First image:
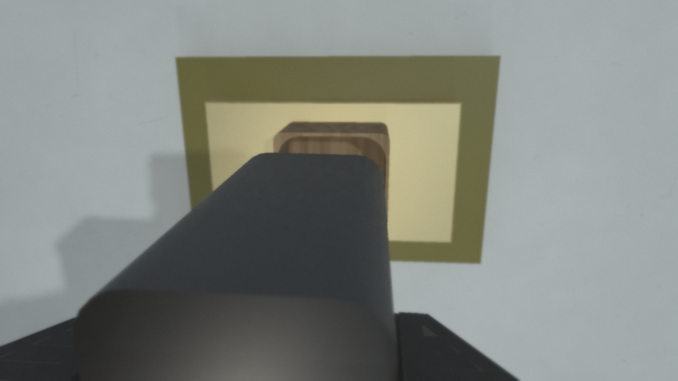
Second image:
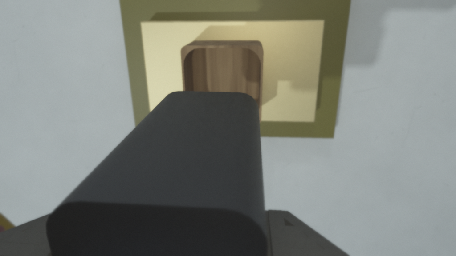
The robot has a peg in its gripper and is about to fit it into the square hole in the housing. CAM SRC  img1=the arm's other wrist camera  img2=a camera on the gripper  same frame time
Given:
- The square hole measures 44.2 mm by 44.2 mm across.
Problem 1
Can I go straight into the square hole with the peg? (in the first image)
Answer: Not yet. Move the peg 3 mm right and 8 mm farther from the camera. Then guide it straight in.
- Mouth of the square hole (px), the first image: (331, 189)
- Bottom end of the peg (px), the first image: (312, 221)
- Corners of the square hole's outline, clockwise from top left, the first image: (276, 135), (386, 136), (384, 240), (280, 237)
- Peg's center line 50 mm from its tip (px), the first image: (276, 320)
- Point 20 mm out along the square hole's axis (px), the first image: (326, 205)
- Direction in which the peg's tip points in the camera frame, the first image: [0.08, -0.29, 0.95]
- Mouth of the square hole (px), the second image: (222, 86)
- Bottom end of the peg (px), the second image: (210, 137)
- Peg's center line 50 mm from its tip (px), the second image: (186, 210)
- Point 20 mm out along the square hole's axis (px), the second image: (218, 95)
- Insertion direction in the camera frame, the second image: [0.08, -0.36, 0.93]
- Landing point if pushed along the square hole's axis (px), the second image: (222, 99)
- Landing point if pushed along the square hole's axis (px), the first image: (331, 170)
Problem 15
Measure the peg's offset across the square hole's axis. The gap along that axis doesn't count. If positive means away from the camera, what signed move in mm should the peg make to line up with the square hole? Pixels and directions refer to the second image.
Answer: -7 mm
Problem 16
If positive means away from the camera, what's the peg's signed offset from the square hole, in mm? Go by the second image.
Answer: +7 mm
